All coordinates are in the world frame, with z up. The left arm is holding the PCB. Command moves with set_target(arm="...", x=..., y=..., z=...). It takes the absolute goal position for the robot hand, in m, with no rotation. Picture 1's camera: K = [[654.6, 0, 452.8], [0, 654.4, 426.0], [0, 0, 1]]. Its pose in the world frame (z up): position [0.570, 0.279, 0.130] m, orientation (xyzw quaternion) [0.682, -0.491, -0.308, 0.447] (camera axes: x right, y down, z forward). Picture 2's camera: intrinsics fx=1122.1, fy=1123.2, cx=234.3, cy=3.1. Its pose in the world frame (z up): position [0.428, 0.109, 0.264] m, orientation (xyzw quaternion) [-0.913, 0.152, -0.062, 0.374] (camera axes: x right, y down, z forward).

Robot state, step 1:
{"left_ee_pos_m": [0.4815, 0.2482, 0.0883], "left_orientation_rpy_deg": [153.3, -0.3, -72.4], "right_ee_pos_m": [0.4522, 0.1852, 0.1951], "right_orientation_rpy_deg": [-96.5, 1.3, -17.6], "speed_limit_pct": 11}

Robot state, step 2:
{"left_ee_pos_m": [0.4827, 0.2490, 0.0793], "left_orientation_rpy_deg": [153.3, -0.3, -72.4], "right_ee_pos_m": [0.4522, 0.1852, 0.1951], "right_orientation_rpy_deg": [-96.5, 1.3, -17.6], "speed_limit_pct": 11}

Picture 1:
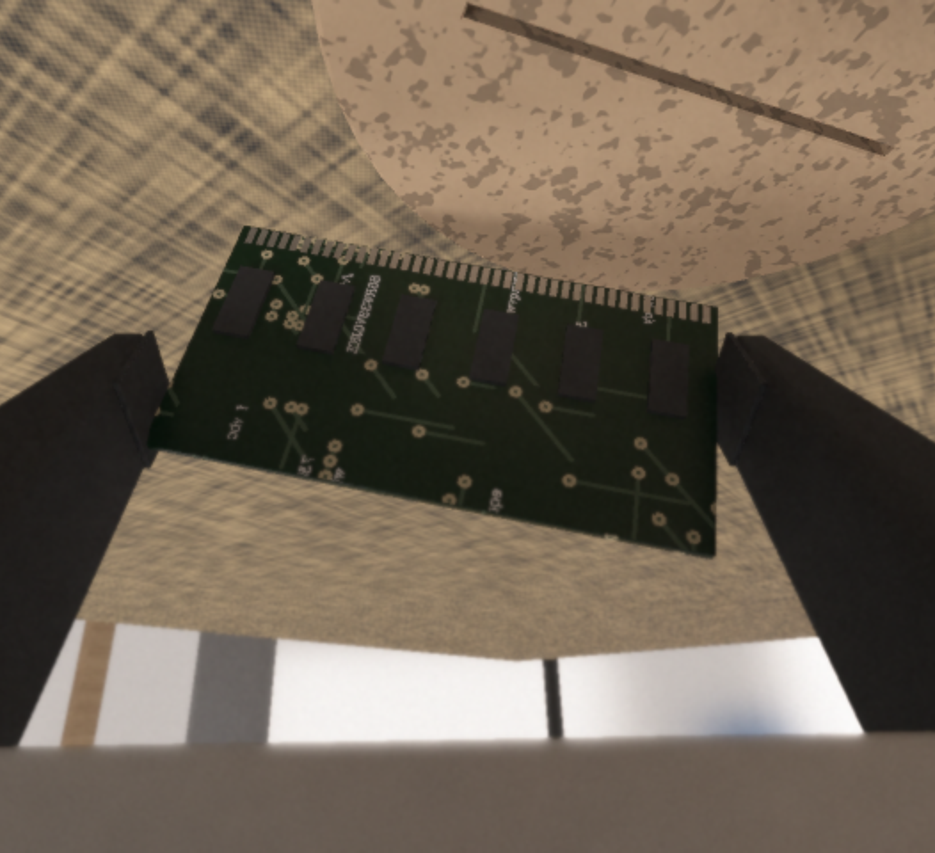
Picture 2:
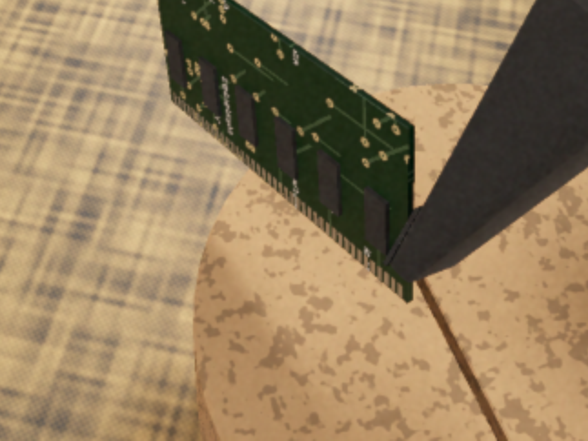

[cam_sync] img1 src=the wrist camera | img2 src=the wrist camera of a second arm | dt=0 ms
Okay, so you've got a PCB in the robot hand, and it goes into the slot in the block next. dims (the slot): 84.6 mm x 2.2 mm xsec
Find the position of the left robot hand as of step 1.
[0.4815, 0.2482, 0.0883]
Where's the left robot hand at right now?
[0.4827, 0.2490, 0.0793]
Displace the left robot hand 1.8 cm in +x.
set_target(arm="left", x=0.5007, y=0.2490, z=0.0793)
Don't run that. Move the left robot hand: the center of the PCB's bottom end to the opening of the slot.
set_target(arm="left", x=0.5110, y=0.2183, z=0.0568)
